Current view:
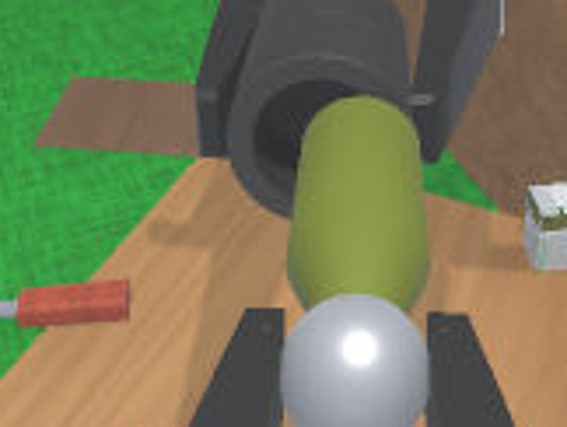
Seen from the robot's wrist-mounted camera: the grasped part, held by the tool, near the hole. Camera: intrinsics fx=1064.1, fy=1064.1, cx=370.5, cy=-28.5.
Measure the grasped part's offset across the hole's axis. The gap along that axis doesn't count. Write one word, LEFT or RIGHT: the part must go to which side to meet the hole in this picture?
LEFT
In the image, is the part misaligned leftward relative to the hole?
No
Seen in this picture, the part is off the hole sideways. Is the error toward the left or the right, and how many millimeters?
Toward the right, 7.6 mm
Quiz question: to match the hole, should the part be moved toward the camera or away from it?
Away from it
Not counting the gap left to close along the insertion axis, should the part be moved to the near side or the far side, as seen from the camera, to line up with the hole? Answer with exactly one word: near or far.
far
